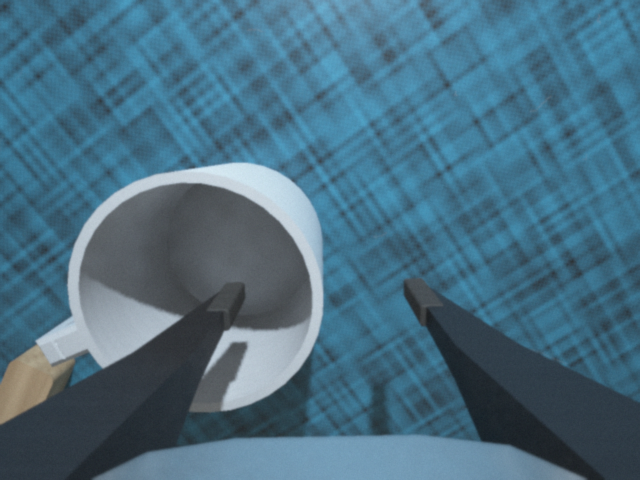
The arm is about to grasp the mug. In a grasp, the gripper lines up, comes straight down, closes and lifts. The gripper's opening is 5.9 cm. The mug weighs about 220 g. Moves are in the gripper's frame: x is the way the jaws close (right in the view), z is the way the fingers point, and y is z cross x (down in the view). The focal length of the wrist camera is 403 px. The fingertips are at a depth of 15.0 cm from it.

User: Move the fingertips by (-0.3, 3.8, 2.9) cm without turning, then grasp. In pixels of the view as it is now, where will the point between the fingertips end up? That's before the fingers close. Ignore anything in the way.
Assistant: (320, 345)

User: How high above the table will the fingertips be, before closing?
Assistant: 3.7 cm

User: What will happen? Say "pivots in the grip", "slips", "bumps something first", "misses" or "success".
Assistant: bumps something first
